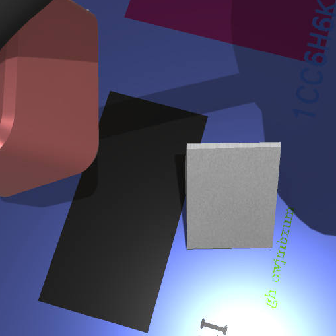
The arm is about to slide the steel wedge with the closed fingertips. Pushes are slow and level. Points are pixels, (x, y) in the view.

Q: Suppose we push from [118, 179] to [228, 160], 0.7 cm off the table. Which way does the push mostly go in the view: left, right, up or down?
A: right

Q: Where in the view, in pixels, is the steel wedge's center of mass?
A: [229, 188]

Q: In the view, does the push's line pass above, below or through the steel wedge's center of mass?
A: Above it

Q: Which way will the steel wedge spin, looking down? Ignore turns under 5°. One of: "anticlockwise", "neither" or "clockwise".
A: clockwise
